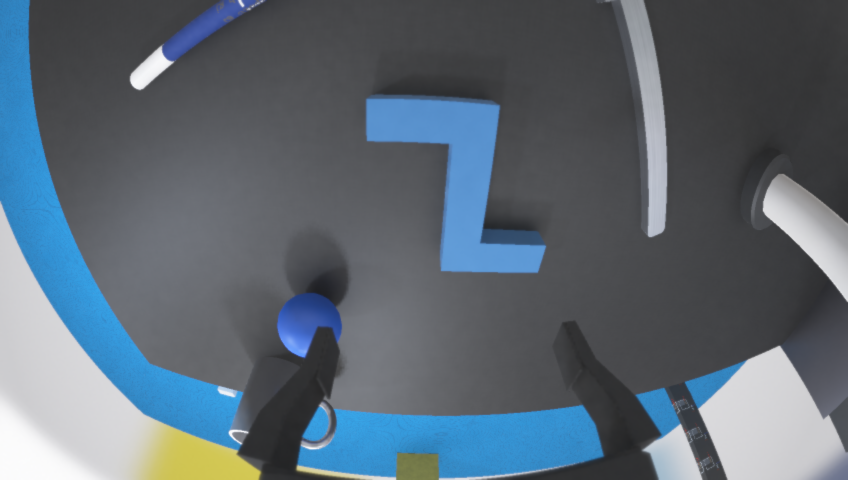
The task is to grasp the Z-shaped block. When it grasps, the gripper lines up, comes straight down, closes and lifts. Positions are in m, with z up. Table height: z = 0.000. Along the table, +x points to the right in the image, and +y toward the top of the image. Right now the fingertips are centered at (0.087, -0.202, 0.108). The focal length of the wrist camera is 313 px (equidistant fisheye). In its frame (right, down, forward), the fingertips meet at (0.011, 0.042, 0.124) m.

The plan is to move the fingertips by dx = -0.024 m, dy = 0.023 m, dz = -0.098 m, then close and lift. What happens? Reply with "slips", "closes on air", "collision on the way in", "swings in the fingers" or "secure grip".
collision on the way in

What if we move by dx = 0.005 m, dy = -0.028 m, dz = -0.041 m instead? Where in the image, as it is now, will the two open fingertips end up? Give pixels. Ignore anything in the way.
(367, 315) and (530, 311)

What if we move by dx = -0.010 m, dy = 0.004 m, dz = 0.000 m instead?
(312, 332) and (538, 330)

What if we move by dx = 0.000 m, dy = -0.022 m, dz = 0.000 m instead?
(345, 368) and (543, 363)

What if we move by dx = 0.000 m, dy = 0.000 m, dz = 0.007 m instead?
(333, 352) and (561, 346)

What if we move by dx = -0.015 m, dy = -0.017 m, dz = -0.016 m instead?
(321, 333) and (511, 333)

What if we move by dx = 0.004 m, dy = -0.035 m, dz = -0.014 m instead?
(362, 360) and (538, 355)

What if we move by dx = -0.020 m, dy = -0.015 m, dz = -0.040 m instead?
(321, 298) and (492, 298)

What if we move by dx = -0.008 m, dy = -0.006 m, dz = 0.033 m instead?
(306, 413) and (556, 409)
